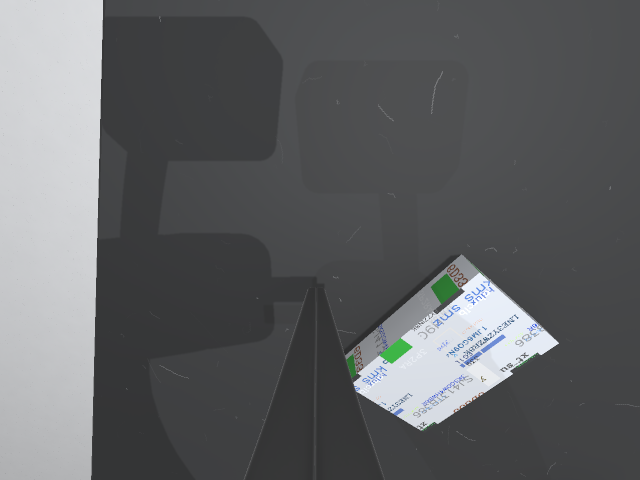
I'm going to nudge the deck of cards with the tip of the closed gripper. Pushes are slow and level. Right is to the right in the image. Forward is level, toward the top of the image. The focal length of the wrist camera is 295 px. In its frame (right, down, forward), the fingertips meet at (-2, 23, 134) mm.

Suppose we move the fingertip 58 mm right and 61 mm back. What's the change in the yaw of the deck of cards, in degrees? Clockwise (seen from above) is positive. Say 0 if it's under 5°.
-41
